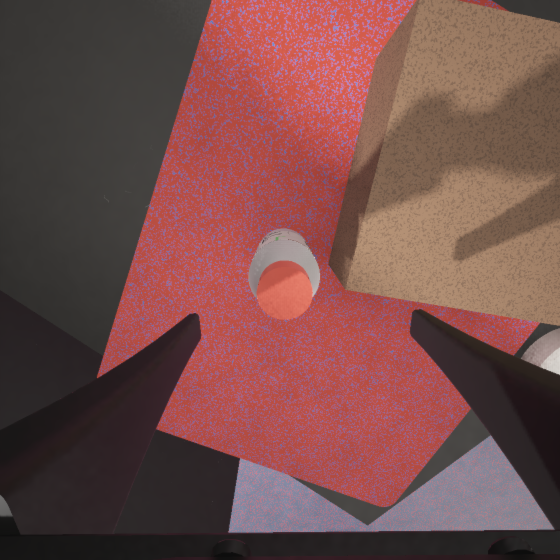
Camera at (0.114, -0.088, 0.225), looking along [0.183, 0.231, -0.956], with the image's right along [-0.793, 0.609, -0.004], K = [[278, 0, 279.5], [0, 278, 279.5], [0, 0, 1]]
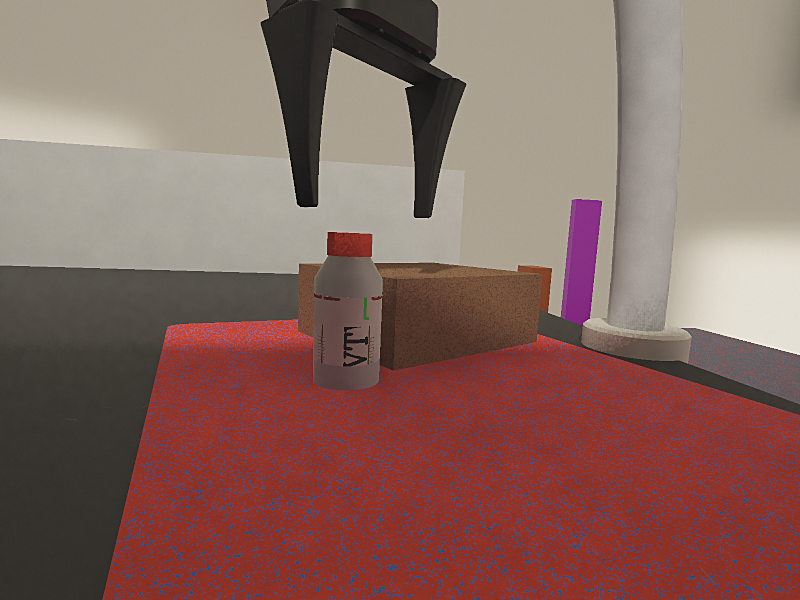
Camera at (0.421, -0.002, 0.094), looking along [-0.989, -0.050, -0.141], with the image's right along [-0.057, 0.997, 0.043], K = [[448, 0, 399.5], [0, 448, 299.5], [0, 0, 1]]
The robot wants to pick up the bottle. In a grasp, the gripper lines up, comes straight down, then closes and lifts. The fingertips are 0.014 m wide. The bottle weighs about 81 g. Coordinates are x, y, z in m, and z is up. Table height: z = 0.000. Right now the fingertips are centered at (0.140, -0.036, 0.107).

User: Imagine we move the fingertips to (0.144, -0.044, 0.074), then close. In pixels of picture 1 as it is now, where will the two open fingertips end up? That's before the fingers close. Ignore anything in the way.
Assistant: (201, 292) and (372, 289)

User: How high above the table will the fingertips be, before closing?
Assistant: 0.074 m

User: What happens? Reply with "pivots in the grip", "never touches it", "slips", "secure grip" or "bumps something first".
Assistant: secure grip

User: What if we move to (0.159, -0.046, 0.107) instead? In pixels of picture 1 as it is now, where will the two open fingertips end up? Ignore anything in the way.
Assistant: (156, 332) and (365, 328)

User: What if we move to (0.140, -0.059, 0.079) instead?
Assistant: (186, 272) and (366, 268)

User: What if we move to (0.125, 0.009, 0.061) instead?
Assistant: (282, 330) and (434, 328)

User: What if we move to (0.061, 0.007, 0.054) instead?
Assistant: (361, 267) and (517, 264)

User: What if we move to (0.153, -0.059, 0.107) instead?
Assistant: (146, 304) and (361, 300)

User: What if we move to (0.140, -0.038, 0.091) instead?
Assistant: (205, 308) and (394, 305)

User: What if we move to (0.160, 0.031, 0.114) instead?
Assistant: (255, 445) and (447, 443)
